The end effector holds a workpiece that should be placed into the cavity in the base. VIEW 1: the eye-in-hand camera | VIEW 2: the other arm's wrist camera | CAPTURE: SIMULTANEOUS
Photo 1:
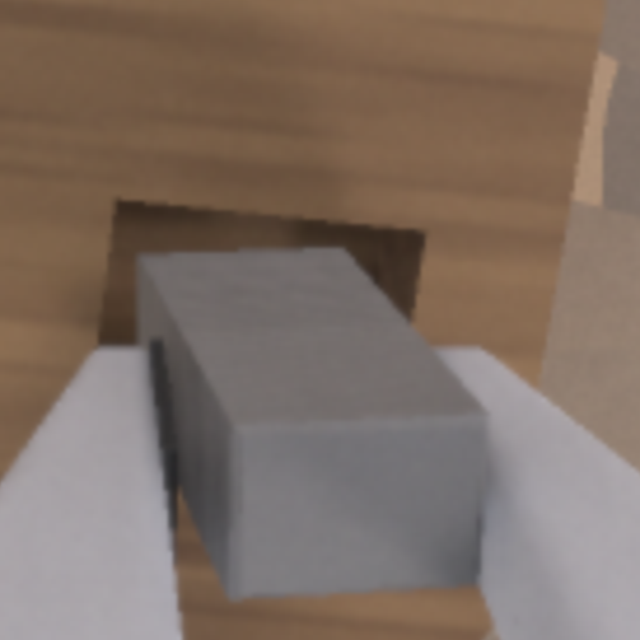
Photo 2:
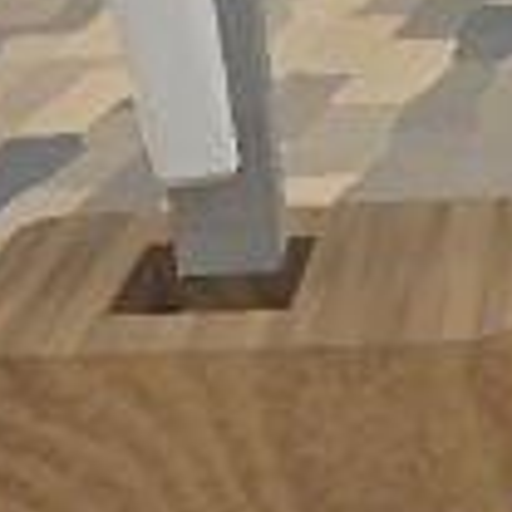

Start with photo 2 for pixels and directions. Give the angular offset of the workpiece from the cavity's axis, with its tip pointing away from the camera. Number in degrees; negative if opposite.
6.1
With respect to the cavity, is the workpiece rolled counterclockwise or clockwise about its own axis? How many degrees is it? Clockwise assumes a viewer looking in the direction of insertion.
Counterclockwise, 6.2°
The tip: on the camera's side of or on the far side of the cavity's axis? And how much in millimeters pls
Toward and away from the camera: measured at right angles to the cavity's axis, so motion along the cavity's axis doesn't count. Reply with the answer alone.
Far side, 1.3 mm
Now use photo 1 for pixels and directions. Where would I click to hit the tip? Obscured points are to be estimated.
(237, 319)
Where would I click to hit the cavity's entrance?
(254, 336)
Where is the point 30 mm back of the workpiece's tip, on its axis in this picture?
(349, 493)
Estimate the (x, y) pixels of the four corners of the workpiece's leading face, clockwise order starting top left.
(144, 259), (333, 252), (328, 378), (143, 386)
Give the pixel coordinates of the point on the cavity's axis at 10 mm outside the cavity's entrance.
(270, 386)
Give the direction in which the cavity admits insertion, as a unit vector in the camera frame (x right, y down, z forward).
[-0.01, -0.25, 0.97]
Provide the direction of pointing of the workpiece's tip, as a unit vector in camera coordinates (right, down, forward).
[-0.12, -0.25, 0.96]
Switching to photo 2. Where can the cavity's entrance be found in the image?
(215, 274)
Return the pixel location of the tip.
(234, 247)
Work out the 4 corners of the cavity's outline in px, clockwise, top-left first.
(148, 243), (318, 236), (289, 309), (104, 316)
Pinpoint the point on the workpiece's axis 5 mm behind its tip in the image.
(228, 201)
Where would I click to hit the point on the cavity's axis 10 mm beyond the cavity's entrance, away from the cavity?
(204, 179)
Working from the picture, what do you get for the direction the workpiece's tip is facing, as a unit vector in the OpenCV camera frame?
[0.07, 0.88, 0.48]
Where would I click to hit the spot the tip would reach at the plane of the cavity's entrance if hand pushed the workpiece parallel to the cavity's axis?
(236, 268)
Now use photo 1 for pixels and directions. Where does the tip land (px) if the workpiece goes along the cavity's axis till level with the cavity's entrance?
(234, 309)
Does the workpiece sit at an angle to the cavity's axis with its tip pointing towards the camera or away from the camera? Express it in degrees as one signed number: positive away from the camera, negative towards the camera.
-2.2
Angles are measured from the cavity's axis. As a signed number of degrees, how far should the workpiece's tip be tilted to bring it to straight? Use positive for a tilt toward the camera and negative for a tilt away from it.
-2.2°
